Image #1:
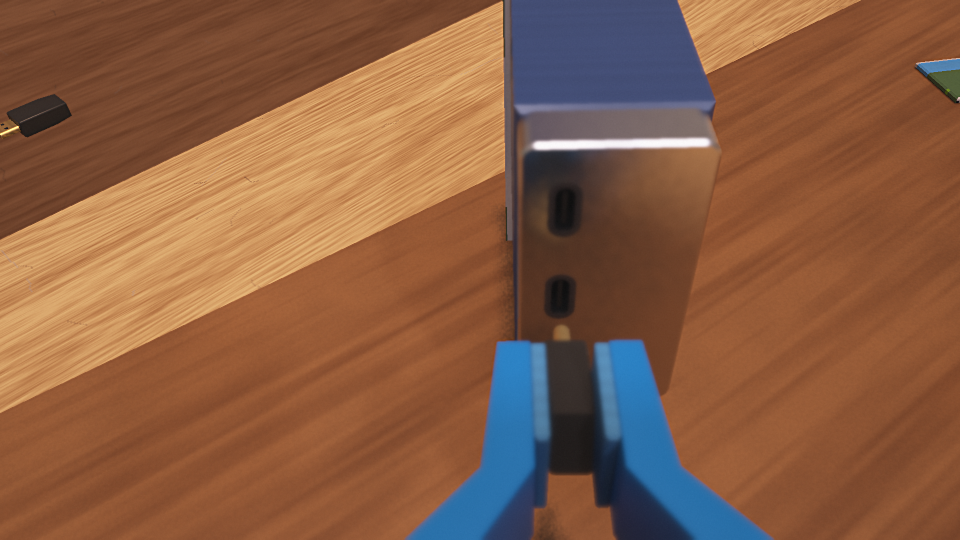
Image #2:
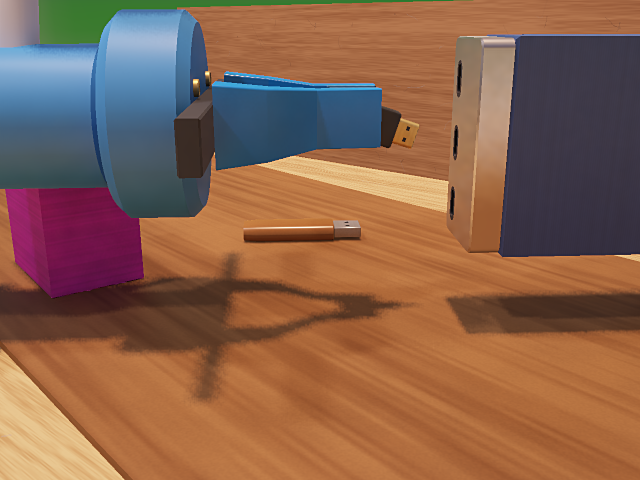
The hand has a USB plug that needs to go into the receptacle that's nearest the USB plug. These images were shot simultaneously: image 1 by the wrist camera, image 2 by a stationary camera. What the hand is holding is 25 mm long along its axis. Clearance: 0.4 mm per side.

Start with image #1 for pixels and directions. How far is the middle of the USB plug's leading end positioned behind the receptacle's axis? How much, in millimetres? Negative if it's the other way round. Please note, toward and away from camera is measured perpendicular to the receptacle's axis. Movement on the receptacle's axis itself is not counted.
-2

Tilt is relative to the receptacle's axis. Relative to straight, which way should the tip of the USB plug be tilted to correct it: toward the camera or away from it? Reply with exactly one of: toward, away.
toward

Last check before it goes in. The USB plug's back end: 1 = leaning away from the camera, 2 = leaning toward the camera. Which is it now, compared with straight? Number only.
2

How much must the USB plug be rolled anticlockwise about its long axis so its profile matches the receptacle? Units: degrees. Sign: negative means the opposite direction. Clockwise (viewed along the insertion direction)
0

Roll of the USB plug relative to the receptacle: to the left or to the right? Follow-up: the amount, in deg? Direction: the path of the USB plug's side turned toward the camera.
0 degrees

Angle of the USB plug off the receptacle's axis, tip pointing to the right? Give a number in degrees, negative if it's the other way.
-1

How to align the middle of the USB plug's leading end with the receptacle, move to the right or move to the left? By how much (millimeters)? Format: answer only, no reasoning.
0 mm

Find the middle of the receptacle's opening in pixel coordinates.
(559, 297)

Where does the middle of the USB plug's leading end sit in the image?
(560, 346)

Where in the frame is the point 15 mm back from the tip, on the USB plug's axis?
(566, 401)

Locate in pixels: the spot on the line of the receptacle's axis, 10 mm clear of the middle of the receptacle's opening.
(563, 340)

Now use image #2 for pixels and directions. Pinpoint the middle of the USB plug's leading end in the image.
(415, 136)

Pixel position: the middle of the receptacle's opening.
(455, 142)

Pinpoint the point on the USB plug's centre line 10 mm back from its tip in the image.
(385, 127)

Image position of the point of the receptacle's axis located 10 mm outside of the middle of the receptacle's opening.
(424, 143)

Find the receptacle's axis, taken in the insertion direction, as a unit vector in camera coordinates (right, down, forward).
[1.00, -0.02, 0.05]

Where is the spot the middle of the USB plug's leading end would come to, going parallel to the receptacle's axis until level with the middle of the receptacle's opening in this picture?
(455, 136)

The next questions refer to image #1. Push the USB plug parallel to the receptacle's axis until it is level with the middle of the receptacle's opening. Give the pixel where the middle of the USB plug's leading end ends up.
(556, 289)
